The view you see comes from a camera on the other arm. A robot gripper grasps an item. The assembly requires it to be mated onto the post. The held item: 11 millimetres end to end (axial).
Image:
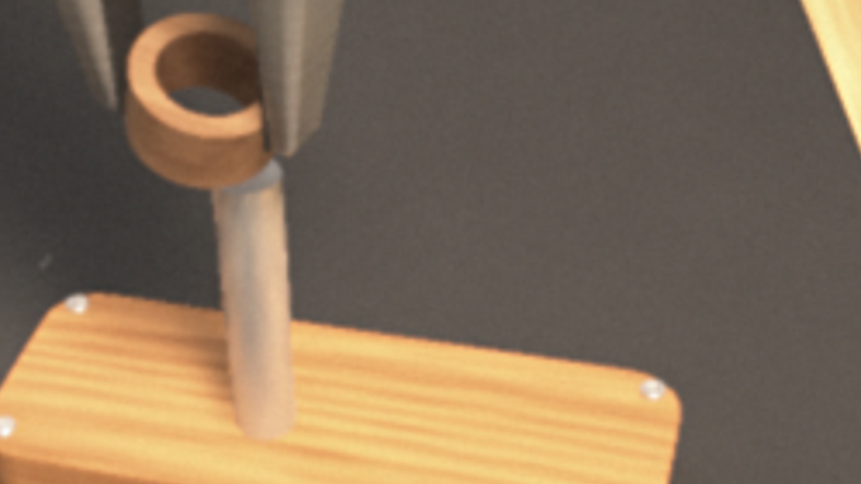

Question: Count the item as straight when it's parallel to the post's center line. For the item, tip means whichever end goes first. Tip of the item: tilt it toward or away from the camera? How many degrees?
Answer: Toward, 17°
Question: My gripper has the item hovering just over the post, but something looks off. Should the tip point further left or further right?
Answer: Further right.
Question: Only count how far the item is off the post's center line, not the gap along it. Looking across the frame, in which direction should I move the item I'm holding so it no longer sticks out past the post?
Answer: To the right.
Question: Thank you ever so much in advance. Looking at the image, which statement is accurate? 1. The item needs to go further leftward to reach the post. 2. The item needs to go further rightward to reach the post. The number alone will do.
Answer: 2
